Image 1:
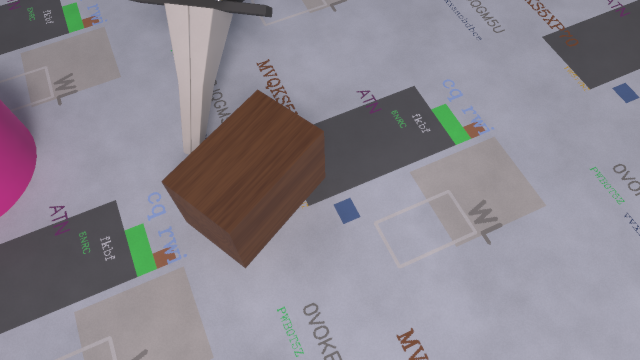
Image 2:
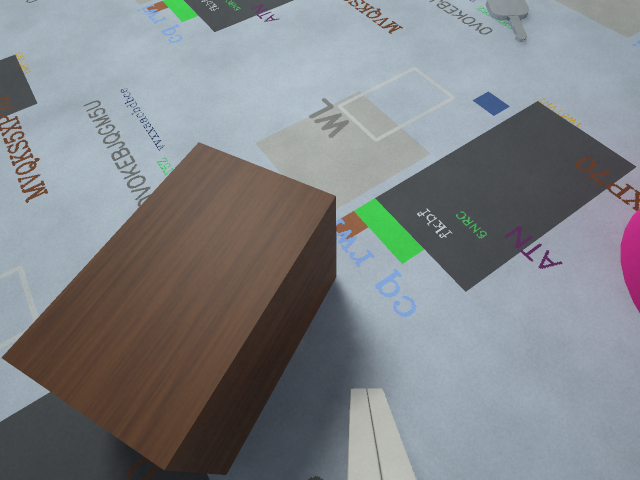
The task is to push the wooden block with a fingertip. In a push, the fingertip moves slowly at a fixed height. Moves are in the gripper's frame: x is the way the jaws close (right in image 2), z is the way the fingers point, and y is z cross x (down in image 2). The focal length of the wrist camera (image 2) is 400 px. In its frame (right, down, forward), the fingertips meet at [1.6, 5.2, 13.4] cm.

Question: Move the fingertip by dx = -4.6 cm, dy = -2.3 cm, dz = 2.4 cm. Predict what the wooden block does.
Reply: It slides, and turns counterclockwise by about 20° (seen from above).
